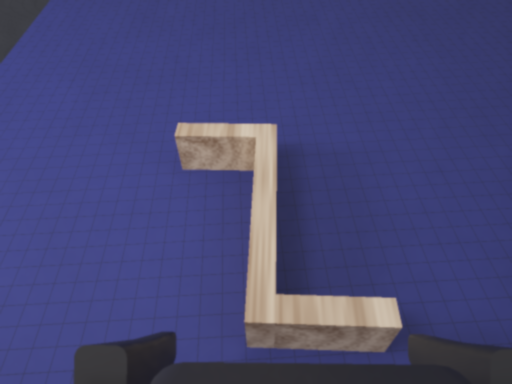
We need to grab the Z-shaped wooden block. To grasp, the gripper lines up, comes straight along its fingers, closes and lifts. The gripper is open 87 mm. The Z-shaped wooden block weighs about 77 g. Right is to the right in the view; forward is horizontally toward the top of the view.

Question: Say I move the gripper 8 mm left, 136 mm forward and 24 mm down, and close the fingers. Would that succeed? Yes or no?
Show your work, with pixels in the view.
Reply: Open fingertips: (199, 150) and (329, 150)
Their height above the table: 37 mm
Way in: clear.
The fingers overlap it by 1 mm from their tips.
They meet a corner or a slope.
That's too steep for friction to hold.
Answer: No

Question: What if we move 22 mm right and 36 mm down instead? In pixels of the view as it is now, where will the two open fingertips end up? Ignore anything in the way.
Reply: (239, 373) and (434, 375)

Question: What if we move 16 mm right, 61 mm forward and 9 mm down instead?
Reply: (228, 228) and (402, 228)

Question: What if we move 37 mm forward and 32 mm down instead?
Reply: (198, 292) and (369, 293)

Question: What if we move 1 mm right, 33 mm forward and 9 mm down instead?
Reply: (192, 278) and (384, 279)
